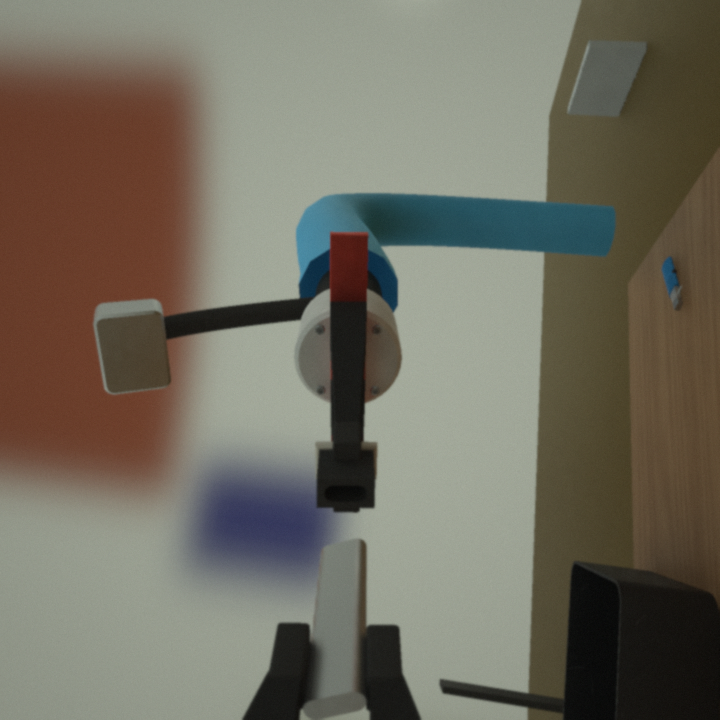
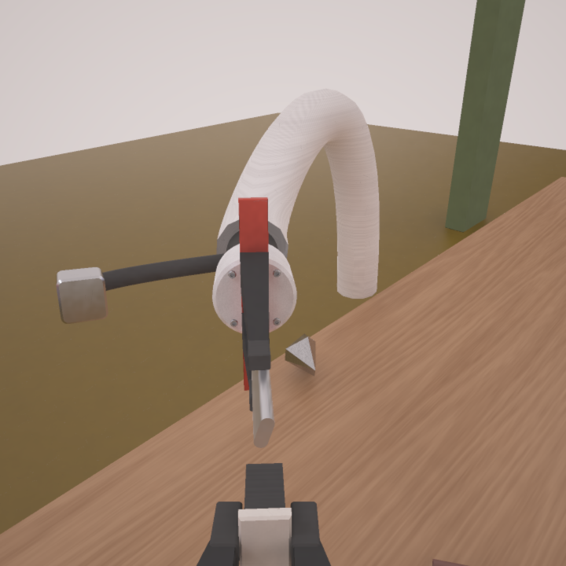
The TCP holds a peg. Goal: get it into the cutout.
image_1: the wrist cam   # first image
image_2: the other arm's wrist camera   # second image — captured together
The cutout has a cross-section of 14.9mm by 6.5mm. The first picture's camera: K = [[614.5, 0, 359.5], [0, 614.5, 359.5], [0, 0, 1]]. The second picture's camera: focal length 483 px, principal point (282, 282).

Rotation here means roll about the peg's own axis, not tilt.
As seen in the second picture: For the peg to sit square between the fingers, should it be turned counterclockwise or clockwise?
Counterclockwise

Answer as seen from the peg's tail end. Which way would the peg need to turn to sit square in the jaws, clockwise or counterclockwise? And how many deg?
18 degrees clockwise

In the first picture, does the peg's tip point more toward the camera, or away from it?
Away
